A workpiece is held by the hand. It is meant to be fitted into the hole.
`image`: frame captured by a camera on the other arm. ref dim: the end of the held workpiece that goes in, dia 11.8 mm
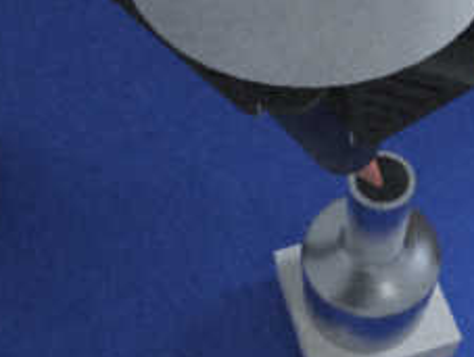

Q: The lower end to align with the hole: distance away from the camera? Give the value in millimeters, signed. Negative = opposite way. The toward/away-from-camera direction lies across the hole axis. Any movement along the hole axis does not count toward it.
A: 6

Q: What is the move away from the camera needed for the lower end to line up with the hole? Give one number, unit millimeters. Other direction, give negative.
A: 6

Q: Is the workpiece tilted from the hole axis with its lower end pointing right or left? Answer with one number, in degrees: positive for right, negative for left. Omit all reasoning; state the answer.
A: 13

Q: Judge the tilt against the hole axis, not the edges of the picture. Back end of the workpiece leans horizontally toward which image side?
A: Left

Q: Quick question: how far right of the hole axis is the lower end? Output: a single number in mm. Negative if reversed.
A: -1

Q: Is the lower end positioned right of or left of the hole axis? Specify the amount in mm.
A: left, 1 mm

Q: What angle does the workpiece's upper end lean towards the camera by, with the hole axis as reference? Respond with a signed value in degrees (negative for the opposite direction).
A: 18
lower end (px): (378, 183)
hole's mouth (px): (382, 178)
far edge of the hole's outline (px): (385, 155)
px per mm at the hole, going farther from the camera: 2.5
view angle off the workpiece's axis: 19°
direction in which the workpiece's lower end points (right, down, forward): [0.27, 0.17, 0.95]
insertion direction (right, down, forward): [0.00, 0.43, 0.90]
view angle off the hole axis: 32°
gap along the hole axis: 7 mm
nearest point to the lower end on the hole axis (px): (383, 168)
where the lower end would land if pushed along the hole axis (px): (377, 193)
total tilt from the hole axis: 22°
